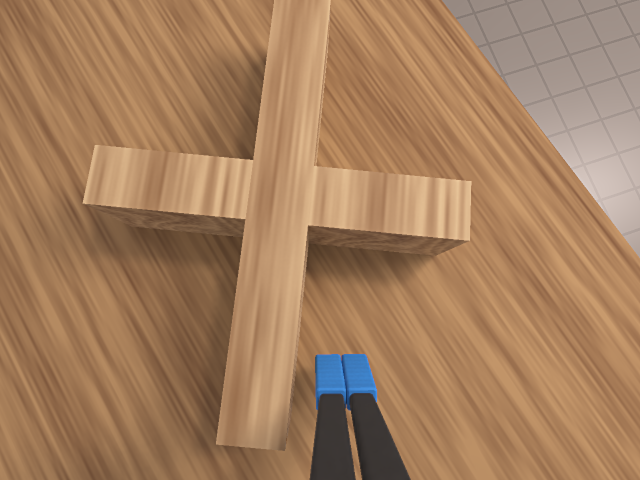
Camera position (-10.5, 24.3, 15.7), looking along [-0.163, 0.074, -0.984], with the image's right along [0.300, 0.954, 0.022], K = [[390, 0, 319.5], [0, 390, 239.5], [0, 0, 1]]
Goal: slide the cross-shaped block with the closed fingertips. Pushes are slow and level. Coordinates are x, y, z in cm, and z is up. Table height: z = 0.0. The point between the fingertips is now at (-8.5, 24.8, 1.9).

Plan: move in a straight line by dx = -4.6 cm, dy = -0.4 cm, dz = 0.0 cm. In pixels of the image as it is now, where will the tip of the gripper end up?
(289, 238)

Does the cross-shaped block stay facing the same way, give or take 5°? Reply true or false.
false

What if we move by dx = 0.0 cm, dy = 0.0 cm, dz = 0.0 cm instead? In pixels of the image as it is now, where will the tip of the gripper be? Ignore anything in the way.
(341, 364)
